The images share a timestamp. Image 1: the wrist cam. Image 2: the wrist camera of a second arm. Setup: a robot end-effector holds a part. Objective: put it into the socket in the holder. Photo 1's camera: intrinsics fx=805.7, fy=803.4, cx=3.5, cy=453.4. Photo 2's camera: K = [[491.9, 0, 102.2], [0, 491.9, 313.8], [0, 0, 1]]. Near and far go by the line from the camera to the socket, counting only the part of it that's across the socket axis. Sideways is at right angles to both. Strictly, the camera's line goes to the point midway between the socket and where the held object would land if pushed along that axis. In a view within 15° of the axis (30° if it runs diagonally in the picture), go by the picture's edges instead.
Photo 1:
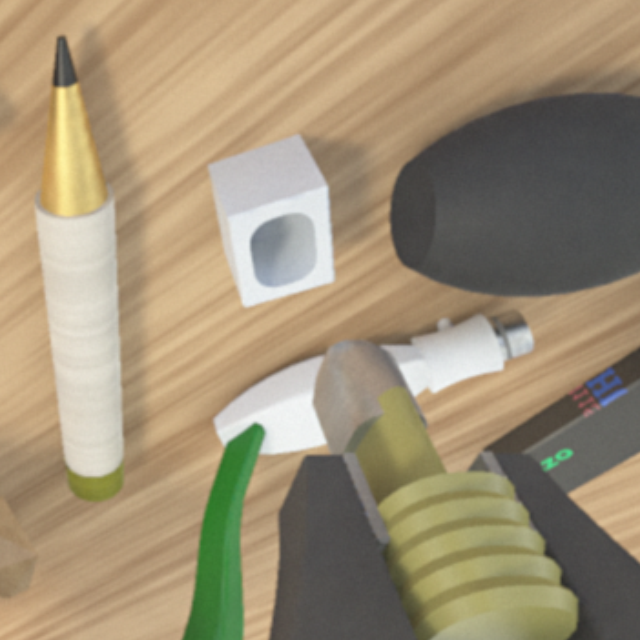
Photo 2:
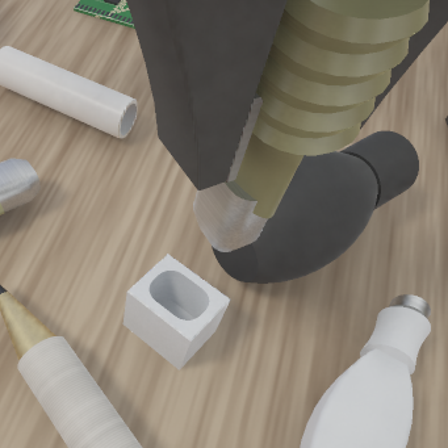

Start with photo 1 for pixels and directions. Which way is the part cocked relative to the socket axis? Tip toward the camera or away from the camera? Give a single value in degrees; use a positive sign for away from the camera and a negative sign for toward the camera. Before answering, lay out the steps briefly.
Tip at (343, 364)
30 mm back along its center line: (412, 519)
If it were straight, that would be at (412, 517)
The difference has a component of 1.9 px away from the camera
At about 4.09 px/mm, that's 1.9 / 4.09 = 0.5 mm
Its tail end leans asin(0.5 / 30) = 1° that way, so its tip points toward the camera
Answer: -1

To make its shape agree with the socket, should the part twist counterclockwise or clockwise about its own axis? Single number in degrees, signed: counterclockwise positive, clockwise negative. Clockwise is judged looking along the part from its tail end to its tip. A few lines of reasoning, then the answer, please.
Across its tip, its midline runs from (320, 364) to (366, 364)
Matched to the socket, that would run from (319, 370) to (368, 358)
So it's rolled about 22° clockwise
Answer: +22

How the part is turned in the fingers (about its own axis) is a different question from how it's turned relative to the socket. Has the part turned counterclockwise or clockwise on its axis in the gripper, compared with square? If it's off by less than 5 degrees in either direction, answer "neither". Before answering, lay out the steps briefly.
Across its tip, its midline runs from (320, 364) to (366, 364)
Square in the fingers, that would run from (320, 364) to (366, 364)
So it's rolled about 0°
Answer: neither

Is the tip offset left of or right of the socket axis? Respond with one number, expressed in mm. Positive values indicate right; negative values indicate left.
+1.4

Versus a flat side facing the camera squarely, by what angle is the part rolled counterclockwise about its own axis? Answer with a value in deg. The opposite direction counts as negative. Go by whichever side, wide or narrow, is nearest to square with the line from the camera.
-34

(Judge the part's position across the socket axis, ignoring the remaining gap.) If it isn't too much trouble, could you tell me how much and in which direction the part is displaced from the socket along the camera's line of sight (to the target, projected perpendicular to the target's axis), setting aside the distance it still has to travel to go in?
4.3 mm away from the camera

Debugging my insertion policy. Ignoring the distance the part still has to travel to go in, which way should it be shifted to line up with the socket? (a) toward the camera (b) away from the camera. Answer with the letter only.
a

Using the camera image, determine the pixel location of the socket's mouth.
(283, 251)

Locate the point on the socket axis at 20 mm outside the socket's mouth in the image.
(315, 324)

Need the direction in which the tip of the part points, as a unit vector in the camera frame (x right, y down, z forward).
[-0.03, -0.76, 0.65]

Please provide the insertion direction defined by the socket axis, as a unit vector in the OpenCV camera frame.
[-0.02, -0.75, 0.66]

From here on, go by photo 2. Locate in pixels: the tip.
(221, 231)

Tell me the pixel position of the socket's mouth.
(179, 294)

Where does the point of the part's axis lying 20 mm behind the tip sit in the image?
(250, 157)

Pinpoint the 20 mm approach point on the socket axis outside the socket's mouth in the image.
(193, 246)

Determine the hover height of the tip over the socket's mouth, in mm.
26.3

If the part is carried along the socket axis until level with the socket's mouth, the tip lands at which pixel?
(196, 298)

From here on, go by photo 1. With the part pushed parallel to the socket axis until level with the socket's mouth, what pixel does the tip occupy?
(299, 265)
